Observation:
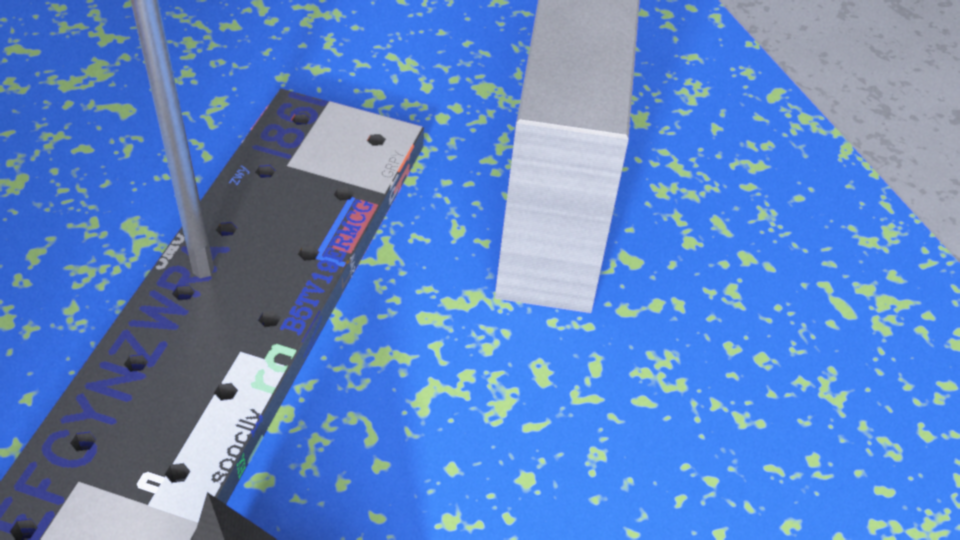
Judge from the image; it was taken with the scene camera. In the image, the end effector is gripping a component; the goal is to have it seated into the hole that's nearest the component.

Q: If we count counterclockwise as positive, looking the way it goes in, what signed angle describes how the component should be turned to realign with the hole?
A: -8°
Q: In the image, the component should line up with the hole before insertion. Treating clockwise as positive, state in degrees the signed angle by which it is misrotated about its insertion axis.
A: -8°
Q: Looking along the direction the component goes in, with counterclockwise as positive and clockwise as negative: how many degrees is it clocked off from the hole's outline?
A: 8°
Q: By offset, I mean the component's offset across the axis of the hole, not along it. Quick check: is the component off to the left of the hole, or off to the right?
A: It's off to the right.
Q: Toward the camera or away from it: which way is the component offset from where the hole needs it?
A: Away
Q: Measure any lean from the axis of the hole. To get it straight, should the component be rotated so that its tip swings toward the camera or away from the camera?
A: Away from the camera
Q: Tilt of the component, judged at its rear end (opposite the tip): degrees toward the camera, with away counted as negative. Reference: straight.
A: -2°
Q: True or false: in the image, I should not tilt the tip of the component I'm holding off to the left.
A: False
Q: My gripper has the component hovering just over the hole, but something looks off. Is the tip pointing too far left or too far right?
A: Too far right.
